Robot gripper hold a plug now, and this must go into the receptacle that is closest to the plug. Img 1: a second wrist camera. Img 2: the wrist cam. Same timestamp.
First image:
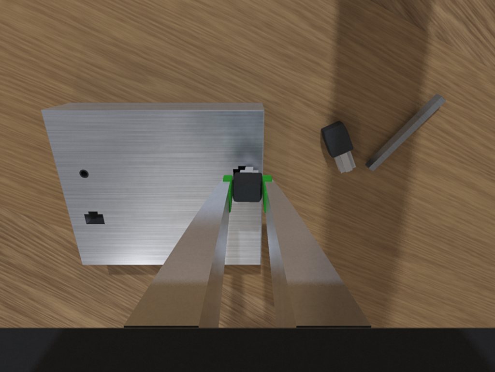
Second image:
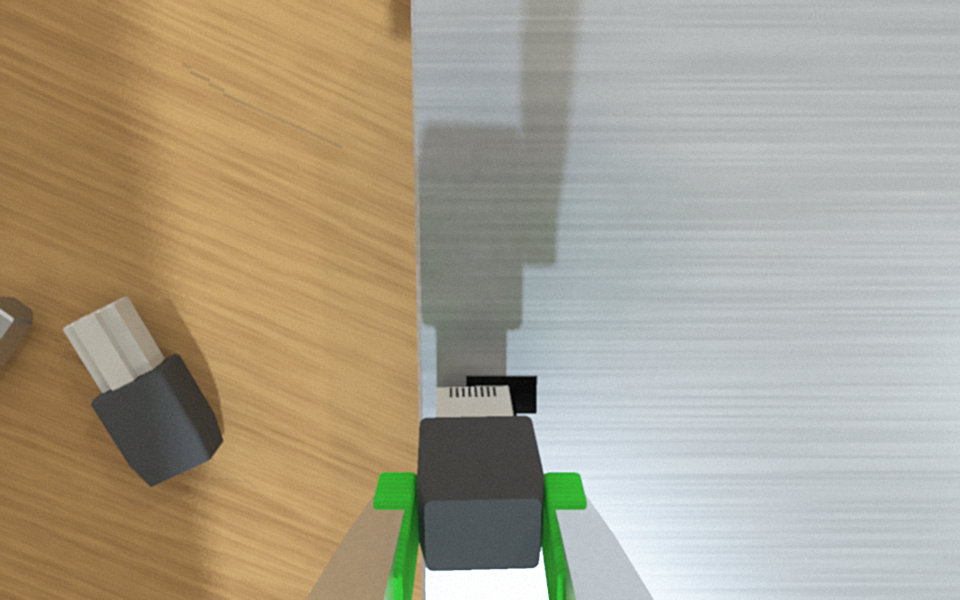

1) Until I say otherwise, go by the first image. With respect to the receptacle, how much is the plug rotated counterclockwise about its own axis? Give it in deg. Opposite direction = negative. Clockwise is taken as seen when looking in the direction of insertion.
0
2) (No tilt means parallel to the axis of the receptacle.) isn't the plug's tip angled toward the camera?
no
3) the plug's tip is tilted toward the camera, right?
no
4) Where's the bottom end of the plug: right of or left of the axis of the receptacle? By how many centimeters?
right, 0.5 cm
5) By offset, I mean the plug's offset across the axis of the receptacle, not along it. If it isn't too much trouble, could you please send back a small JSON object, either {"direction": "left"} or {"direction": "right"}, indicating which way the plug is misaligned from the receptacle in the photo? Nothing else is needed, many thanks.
{"direction": "right"}
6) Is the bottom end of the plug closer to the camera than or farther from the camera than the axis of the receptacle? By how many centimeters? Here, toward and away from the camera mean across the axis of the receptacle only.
closer, 0.1 cm
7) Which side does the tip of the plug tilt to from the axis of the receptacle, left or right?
right
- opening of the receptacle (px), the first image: [242, 173]
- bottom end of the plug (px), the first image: [249, 174]
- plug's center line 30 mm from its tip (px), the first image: [247, 189]
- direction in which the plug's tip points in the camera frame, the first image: [0.05, -0.31, 0.95]
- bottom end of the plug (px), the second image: [472, 404]
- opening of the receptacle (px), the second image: [501, 394]
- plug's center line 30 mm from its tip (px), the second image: [480, 508]
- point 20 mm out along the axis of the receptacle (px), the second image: [505, 444]
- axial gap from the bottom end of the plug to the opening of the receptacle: 0.3 cm
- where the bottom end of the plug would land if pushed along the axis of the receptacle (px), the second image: [472, 397]
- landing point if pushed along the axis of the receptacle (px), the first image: [249, 173]
